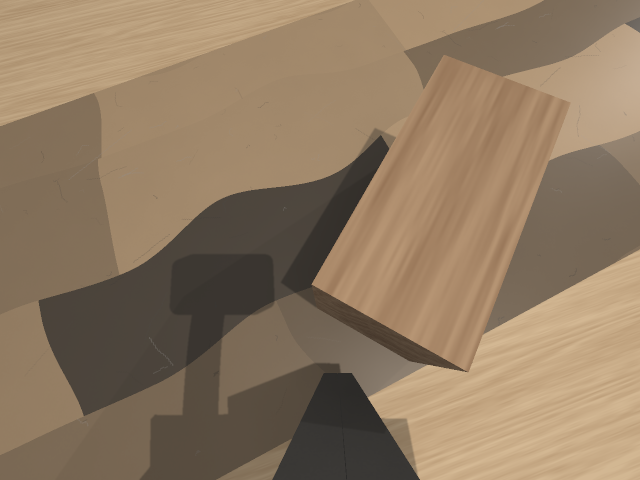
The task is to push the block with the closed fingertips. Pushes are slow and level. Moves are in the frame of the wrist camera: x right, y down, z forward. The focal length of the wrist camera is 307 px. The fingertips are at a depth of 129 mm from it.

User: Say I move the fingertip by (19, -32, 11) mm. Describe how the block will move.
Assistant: It slides along with almost no turn.

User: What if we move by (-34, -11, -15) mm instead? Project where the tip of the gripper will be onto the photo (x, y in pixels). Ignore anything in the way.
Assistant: (247, 373)
